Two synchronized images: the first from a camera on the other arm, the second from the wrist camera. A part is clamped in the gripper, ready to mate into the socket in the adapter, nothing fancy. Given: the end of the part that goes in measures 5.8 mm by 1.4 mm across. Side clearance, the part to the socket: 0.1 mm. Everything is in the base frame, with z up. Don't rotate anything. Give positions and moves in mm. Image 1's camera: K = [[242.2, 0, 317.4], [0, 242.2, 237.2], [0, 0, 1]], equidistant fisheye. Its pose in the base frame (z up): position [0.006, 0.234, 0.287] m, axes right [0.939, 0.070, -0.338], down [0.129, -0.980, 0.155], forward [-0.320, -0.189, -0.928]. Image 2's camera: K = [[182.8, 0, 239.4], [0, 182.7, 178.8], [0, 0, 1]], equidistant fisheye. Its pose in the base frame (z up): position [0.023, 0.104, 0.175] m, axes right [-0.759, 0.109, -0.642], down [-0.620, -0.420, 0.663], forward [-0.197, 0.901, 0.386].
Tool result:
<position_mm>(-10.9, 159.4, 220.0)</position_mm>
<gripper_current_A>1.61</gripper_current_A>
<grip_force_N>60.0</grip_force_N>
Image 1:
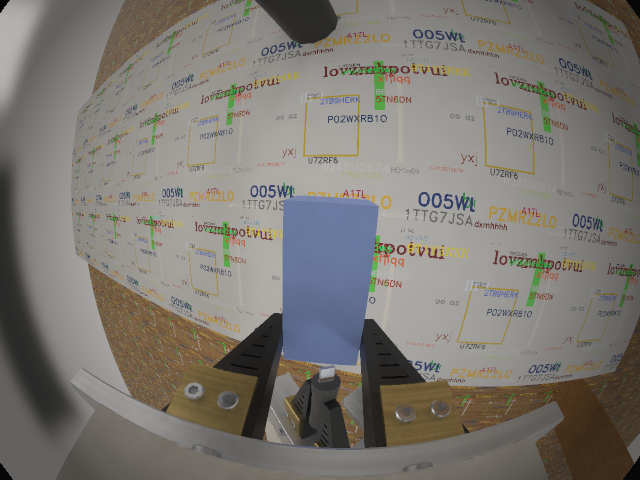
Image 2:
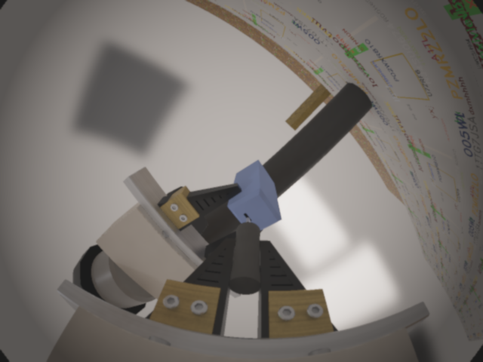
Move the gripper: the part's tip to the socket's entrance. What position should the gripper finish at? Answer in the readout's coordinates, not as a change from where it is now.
(-11.9, 167.0, 223.0)
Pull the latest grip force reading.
60.0 N
